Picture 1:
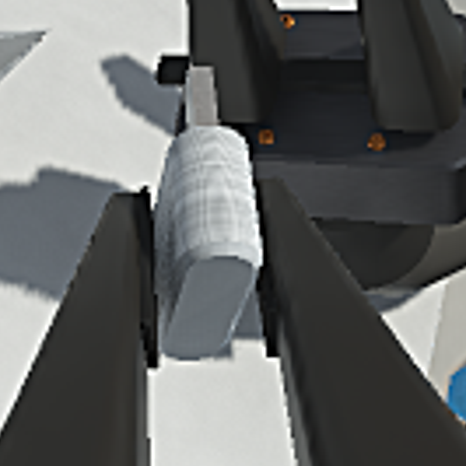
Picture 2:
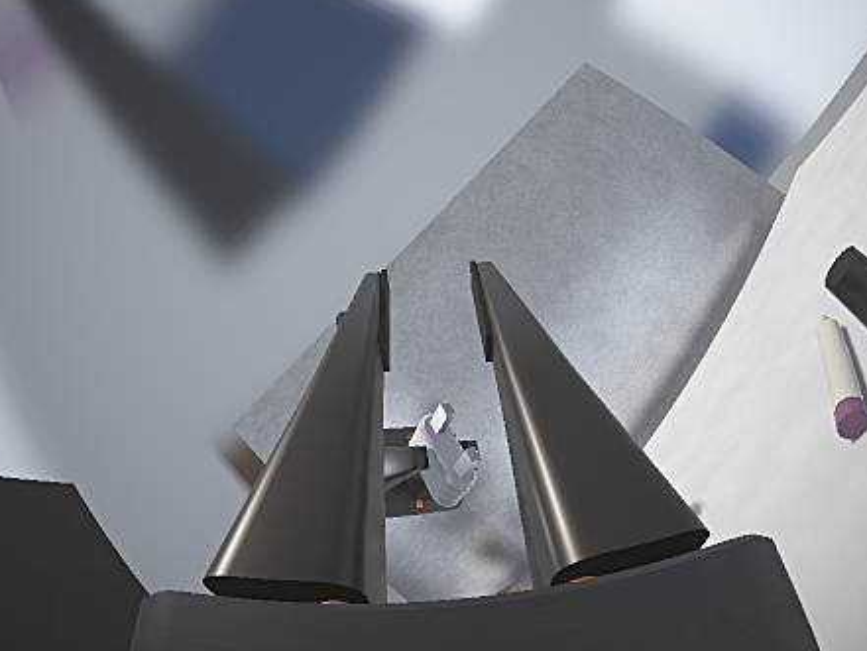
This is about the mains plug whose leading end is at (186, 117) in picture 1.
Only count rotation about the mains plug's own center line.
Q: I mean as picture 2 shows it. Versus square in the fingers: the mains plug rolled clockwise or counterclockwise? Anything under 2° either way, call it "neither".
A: Counterclockwise
